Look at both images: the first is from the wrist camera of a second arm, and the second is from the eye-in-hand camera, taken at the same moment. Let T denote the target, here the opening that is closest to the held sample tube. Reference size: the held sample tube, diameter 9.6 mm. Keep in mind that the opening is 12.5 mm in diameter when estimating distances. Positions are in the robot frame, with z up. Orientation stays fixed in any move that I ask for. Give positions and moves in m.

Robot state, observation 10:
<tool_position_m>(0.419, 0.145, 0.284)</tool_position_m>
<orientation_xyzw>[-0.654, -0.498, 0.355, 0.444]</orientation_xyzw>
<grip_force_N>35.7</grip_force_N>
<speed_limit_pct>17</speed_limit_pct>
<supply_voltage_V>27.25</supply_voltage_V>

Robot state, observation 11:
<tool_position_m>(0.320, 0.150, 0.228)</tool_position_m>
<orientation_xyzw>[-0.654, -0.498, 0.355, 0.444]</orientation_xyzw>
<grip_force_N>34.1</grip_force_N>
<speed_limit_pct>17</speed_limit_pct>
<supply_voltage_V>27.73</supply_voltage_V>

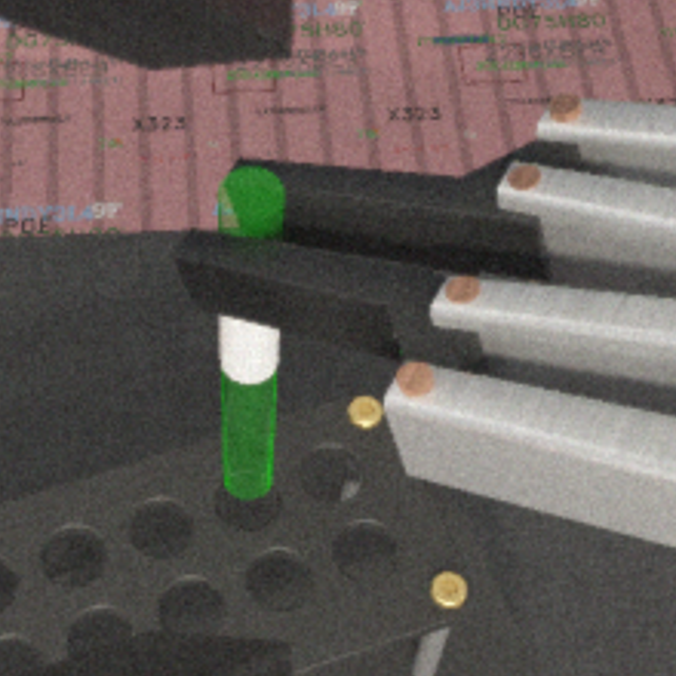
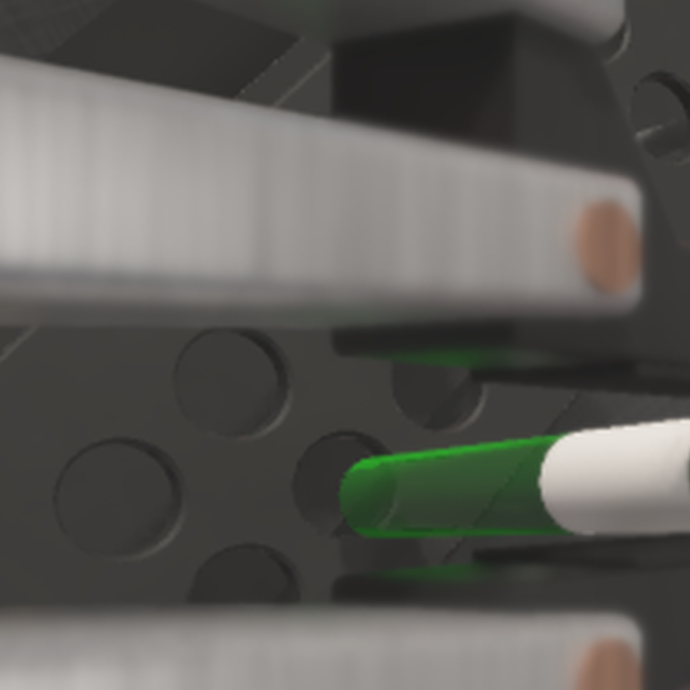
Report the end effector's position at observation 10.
(0.419, 0.145, 0.284)
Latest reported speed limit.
17%
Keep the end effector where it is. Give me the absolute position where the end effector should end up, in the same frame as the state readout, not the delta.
(0.320, 0.150, 0.228)
